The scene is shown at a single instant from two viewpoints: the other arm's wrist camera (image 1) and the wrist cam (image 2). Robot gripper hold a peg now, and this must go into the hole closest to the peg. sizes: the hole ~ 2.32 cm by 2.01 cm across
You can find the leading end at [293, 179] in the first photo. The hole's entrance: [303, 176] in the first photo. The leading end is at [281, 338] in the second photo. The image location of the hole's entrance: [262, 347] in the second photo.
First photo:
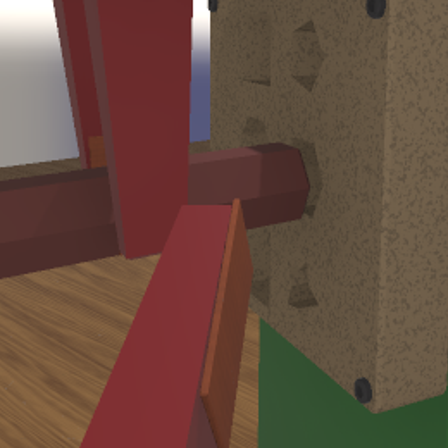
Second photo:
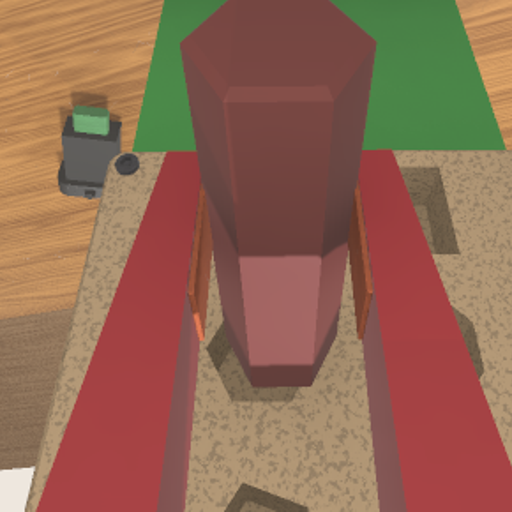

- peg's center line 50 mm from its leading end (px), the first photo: [108, 210]
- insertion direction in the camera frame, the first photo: [0.84, -0.04, 0.53]
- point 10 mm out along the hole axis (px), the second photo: [261, 329]
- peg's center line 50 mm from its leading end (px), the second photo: [279, 190]
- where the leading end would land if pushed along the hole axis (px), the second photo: [281, 340]
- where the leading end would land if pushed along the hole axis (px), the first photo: [296, 179]
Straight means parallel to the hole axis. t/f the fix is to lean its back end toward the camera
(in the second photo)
true
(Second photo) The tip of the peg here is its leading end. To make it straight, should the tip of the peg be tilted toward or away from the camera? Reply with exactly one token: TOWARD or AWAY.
AWAY
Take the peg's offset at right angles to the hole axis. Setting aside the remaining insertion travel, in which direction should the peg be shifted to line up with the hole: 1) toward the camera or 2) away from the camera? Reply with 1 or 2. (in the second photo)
1
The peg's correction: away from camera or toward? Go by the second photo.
Toward the camera.
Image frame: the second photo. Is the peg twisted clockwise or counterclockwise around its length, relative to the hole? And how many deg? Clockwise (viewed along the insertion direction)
0 degrees
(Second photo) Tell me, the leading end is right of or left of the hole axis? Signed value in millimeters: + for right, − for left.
3.9
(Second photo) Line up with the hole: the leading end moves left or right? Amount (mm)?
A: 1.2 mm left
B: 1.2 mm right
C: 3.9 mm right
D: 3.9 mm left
D
